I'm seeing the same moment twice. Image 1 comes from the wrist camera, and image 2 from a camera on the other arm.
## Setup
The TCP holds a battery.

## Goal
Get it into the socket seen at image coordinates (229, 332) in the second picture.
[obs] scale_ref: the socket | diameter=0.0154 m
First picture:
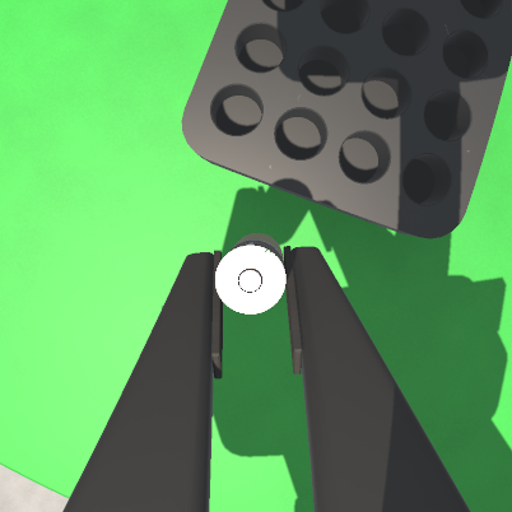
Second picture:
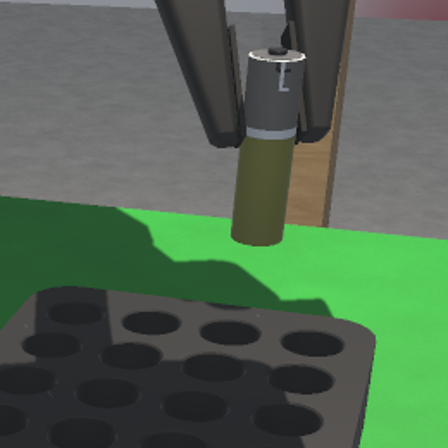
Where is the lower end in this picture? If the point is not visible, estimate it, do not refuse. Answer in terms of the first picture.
(257, 258)
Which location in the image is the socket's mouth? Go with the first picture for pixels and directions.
(301, 133)
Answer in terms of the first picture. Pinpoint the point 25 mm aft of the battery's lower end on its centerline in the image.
(254, 267)
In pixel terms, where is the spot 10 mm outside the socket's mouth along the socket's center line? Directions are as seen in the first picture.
(303, 129)
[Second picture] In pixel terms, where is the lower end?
(256, 238)
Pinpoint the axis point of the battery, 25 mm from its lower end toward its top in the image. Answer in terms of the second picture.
(266, 149)
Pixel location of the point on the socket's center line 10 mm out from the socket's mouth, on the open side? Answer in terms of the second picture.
(232, 296)
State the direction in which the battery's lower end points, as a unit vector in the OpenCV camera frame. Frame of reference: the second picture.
[0.00, 0.87, 0.49]
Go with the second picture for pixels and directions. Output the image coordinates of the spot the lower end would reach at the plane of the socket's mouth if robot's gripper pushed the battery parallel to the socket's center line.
(252, 276)
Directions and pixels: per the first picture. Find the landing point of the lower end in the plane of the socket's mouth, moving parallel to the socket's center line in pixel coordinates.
(257, 254)
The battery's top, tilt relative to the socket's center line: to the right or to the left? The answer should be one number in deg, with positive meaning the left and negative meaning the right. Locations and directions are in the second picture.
-1
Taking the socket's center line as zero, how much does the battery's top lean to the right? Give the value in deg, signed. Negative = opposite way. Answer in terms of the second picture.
1
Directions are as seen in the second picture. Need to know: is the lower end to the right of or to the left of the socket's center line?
Right
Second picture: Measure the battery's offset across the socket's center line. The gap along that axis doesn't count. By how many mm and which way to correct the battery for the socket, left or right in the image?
4.8 mm left
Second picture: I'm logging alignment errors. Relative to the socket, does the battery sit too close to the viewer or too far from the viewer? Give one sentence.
It sits too far from the viewer.
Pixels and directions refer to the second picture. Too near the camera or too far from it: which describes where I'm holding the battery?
Too far from it.
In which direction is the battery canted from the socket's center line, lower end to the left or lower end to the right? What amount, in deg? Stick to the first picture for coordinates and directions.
1° right
